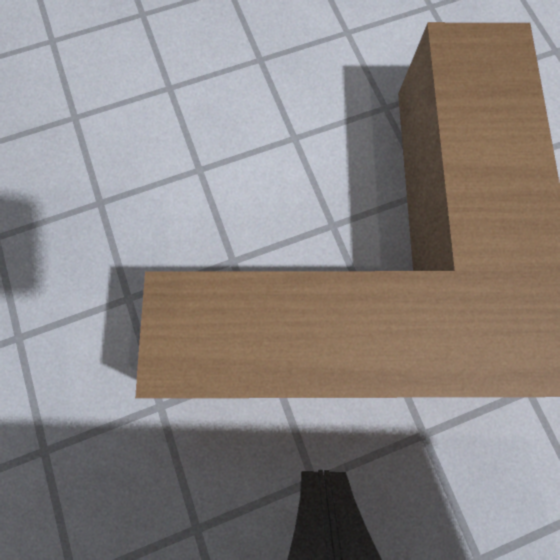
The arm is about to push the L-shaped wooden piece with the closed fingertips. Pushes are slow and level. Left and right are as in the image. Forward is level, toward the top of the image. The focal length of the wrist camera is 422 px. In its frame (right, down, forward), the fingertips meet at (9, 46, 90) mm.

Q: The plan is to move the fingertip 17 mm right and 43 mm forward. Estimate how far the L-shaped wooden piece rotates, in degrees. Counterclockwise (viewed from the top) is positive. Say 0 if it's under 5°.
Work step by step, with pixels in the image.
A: The push goes from (321, 495) to (387, 300).
In the image, it goes mostly up.
The center of mass is at (404, 262).
The push's line passes through the center of mass.
Pushing up, through the center of mass, slides it with almost no turn.
Answer: 0

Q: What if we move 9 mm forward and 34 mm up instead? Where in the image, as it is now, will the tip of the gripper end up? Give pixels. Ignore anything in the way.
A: (344, 482)

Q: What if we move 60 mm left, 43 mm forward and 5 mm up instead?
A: (54, 291)
